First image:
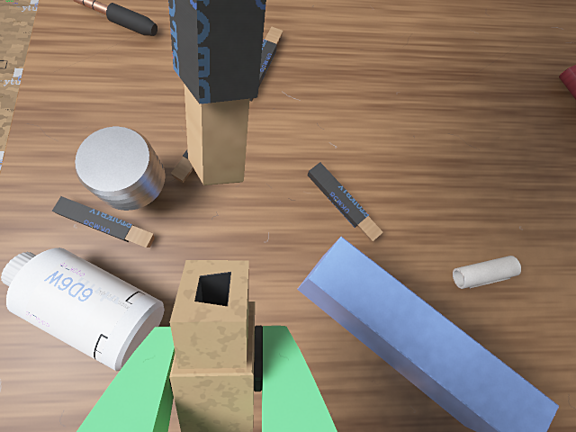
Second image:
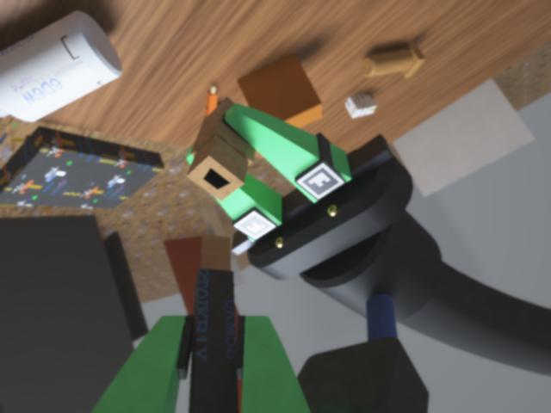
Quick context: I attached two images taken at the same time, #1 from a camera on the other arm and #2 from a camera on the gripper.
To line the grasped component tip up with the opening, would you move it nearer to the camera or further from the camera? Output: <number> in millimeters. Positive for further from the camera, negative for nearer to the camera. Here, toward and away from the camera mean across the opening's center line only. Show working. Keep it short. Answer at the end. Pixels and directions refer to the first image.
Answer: The first image: tip at (214, 169), opening at (213, 288)
The second image: tip at (214, 240), opening at (215, 179)
Let g be the gap along the axis, d the offset away from the first image's camera, and s the offset to the right in the first image
s ≈ 1.5 mm
In the first image it looks 17.8 mm out along the axis: 0.71 g + 0.7 d - 0.01 s = 17.8
In the second image it looks 5.0 mm across the axis (right is positive): -0.95 d + 0.32 s = 5.0
Solving: g = 29.8 mm, d = -4.8 mm
Final answer: +4.8

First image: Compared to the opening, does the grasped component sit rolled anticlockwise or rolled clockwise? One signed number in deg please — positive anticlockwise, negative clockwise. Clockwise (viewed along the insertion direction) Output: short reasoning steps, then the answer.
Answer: Across its tip, its midline runs from (195, 173) to (231, 165)
Matched to the opening, that would run from (194, 167) to (233, 171)
So it's rolled about 27° anticlockwise
Final answer: +27

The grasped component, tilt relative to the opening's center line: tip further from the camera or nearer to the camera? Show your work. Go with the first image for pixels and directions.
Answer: If it were straight, the grasped component would be seen about 63° from end-on
It's seen about 54° from end-on
Its rear end leans 63 - 54 = 9° nearer to the camera, so its tip points further from the camera
Final answer: Further

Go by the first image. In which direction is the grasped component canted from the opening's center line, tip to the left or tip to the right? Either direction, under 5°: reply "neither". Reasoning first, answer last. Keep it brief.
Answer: Tip at (214, 169)
20 mm back along its center line: (214, 30)
If it were straight, that would be at (205, 23)
The difference has a component of 8.0 px to the right
At about 8.52 px/mm, that's 8.0 / 8.52 = 0.9 mm
Its rear end leans asin(0.9 / 20) = 3° that way, so its tip points to the left
Final answer: neither

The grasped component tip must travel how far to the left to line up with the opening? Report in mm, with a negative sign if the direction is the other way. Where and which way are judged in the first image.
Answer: +1.5

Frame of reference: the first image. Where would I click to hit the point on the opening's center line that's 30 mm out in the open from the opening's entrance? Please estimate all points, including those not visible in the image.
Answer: (203, 155)

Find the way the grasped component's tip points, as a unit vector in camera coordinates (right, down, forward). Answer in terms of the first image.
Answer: [-0.14, 0.73, 0.67]

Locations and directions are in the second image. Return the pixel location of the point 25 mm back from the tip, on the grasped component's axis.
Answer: (213, 310)

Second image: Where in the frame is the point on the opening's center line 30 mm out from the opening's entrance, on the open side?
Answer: (199, 237)

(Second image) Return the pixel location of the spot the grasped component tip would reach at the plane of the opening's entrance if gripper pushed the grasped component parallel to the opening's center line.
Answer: (228, 183)

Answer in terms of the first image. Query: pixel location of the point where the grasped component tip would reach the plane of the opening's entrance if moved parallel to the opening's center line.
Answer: (222, 304)

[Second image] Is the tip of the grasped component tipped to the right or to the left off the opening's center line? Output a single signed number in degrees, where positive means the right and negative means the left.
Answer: -10
